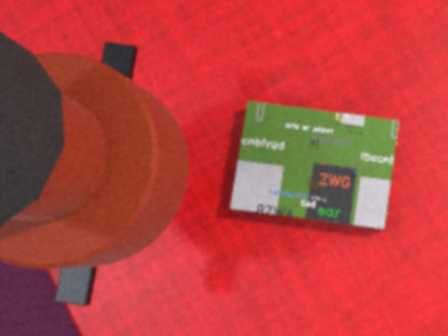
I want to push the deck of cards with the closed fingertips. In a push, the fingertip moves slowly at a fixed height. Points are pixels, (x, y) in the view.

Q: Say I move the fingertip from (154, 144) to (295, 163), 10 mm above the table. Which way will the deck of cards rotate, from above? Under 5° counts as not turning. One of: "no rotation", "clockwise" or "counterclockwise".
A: no rotation

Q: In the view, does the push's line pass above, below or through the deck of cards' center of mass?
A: Through it

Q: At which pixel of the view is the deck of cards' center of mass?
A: (316, 165)
